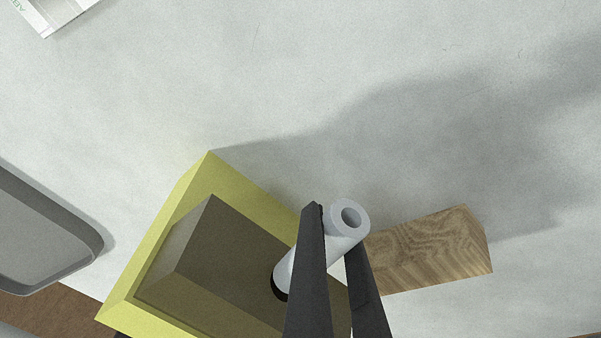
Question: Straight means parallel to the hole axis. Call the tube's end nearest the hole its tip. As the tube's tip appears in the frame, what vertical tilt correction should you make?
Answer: Tip tilted up
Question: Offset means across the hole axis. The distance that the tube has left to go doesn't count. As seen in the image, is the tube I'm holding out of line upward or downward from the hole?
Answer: upward
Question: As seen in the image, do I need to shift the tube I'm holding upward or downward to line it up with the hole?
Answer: downward
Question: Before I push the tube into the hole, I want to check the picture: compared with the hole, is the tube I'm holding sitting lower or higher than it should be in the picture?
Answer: higher
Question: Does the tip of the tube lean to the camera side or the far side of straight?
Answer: It leans to the far side, by 14°.
